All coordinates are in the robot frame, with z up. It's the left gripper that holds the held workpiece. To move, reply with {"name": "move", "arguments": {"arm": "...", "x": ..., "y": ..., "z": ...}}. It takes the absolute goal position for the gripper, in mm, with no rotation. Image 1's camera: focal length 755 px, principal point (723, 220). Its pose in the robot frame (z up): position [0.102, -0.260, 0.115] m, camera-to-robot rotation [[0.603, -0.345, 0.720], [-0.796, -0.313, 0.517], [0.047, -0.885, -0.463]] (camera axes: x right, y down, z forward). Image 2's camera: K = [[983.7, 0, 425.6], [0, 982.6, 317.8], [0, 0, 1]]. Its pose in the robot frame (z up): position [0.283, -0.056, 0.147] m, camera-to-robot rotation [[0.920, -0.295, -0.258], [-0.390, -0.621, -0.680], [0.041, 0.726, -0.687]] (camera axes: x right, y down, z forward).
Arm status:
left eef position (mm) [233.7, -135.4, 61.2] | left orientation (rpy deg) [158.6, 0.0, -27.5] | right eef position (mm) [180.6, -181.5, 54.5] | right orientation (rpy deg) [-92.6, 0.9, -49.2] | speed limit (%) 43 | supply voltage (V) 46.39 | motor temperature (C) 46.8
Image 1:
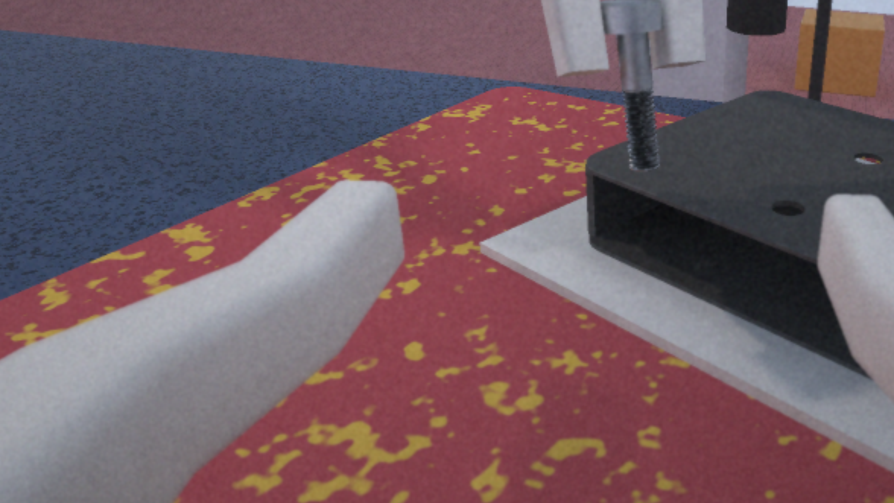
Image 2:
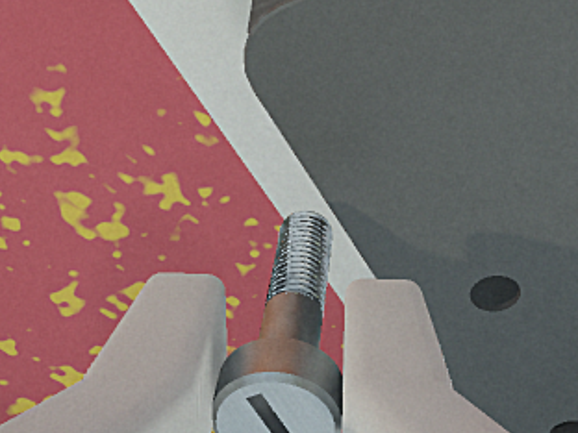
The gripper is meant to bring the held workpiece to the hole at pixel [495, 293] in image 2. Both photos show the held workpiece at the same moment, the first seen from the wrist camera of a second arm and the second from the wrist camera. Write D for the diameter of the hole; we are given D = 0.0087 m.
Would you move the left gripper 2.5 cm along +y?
{"name": "move", "arguments": {"arm": "left", "x": 233.7, "y": -110.4, "z": 61.2}}
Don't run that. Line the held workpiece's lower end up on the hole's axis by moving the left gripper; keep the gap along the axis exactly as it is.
{"name": "move", "arguments": {"arm": "left", "x": 252.6, "y": -167.4, "z": 61.2}}
